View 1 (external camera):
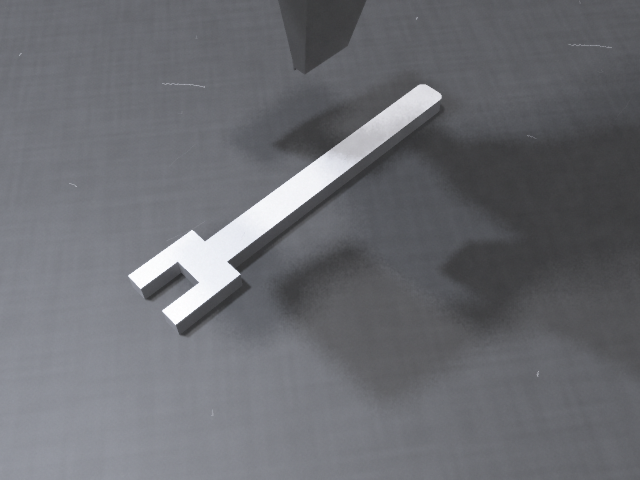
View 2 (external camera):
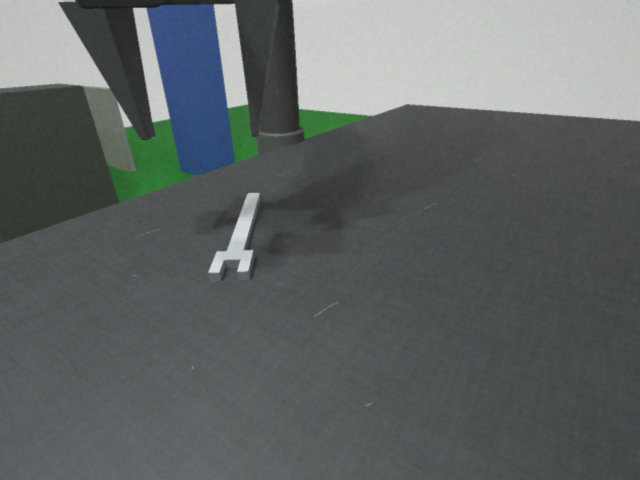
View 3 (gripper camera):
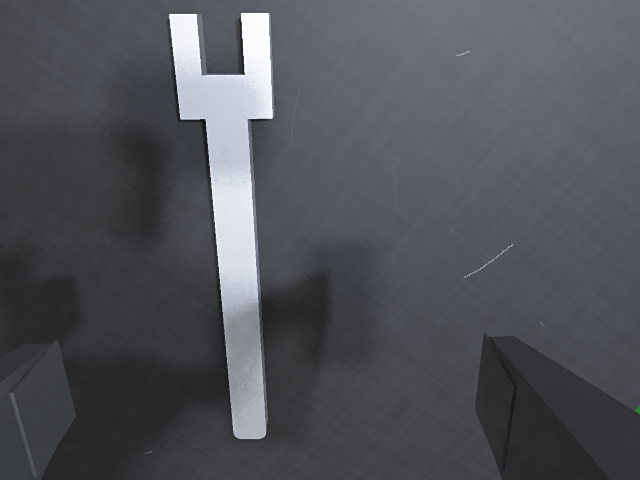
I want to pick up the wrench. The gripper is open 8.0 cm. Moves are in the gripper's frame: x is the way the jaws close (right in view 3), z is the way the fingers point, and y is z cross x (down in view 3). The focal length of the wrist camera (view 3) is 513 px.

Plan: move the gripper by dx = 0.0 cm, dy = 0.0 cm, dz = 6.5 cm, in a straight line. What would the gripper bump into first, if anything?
Nothing

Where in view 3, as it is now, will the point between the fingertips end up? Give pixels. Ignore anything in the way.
(290, 248)

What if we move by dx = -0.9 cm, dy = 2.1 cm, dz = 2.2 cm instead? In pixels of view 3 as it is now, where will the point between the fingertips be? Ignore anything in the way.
(248, 393)
